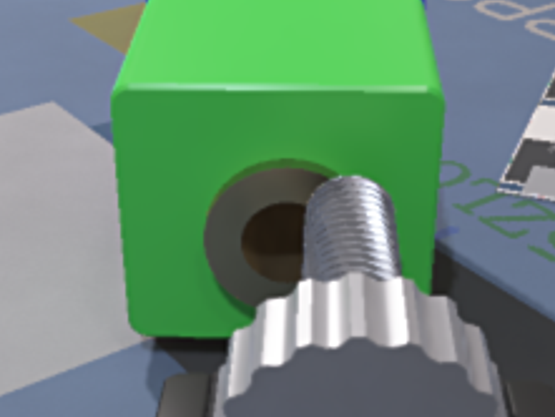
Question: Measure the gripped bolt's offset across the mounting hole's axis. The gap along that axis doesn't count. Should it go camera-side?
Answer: No.

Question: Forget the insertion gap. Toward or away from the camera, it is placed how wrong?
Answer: Too much toward the camera

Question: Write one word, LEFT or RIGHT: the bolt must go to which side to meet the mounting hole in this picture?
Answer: LEFT

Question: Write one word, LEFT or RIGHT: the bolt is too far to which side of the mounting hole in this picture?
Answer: RIGHT

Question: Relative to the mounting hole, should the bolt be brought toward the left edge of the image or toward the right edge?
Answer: It should be brought toward the left edge.
